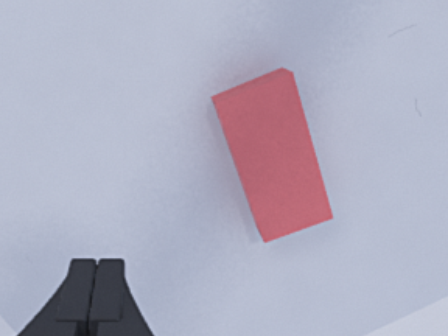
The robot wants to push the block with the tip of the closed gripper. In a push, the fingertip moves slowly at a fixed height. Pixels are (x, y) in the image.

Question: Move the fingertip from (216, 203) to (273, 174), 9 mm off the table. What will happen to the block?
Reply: It slides, and turns counterclockwise by about 25° (seen from above).

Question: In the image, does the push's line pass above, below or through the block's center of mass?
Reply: Below it

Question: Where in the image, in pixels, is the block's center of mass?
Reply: (273, 158)

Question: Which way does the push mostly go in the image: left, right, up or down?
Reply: right
